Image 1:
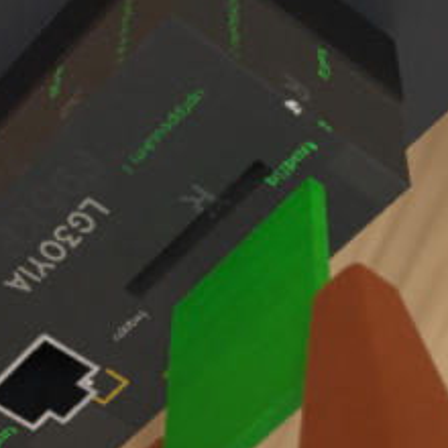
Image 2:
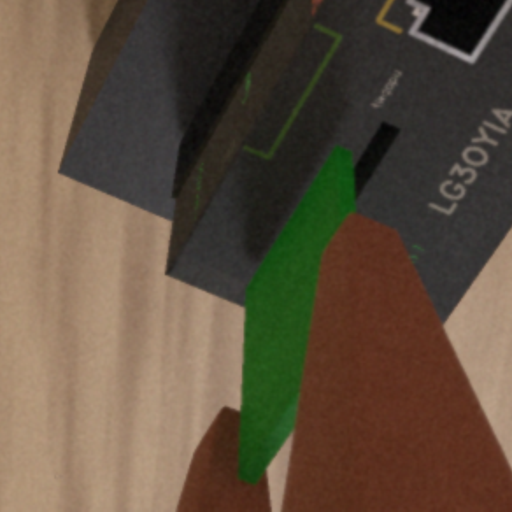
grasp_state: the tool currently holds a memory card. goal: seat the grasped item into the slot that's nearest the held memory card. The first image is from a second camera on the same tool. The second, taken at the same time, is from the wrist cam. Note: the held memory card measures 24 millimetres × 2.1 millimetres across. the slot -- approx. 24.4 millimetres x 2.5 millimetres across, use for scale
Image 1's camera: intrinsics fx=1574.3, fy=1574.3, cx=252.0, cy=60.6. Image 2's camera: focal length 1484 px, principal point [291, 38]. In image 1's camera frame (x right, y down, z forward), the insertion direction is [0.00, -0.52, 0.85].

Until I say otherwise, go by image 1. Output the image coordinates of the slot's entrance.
[196, 231]

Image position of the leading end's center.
[246, 247]

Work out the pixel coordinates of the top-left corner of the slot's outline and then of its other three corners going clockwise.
[122, 288], [257, 158], [274, 170], [139, 299]

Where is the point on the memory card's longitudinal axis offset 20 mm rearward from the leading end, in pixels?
[246, 363]

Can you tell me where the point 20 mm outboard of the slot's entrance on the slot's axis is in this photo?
[191, 348]

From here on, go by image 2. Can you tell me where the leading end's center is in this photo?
[297, 221]

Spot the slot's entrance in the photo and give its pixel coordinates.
[343, 201]

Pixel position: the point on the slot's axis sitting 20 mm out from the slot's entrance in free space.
[347, 301]

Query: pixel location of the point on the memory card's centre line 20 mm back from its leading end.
[298, 330]

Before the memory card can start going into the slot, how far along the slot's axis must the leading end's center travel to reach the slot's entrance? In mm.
2.7 mm

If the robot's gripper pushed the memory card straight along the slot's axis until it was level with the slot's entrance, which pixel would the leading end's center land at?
[297, 208]

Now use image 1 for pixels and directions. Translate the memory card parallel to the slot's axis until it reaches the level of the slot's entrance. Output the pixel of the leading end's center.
[246, 233]

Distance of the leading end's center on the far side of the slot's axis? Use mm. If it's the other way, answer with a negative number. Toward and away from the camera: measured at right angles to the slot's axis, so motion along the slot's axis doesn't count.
0.1

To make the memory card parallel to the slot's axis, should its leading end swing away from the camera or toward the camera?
toward

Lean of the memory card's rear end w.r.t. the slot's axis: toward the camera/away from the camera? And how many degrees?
2 degrees toward

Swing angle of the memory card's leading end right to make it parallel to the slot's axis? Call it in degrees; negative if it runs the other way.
0

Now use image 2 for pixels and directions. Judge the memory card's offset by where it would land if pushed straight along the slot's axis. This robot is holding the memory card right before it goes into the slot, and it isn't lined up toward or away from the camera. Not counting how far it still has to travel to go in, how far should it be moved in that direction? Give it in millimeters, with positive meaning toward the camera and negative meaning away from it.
+0.9 mm

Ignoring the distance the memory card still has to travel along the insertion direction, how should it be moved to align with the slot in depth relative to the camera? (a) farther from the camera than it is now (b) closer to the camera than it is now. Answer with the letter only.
b

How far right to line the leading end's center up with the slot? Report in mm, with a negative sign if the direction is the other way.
5.7

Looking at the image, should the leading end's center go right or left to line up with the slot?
right
